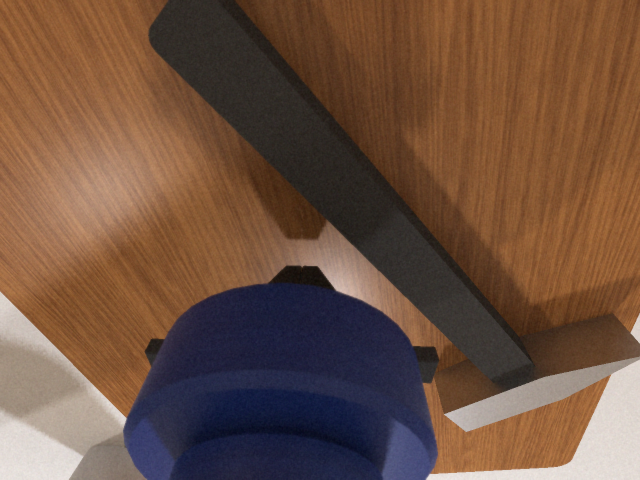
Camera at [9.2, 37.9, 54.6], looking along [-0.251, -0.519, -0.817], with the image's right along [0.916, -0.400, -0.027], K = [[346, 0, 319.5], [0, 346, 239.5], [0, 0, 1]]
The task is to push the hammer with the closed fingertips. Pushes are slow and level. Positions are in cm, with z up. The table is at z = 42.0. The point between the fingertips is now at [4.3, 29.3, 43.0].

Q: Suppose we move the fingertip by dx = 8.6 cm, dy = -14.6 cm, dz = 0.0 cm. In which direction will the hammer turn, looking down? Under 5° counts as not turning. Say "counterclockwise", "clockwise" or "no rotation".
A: counterclockwise
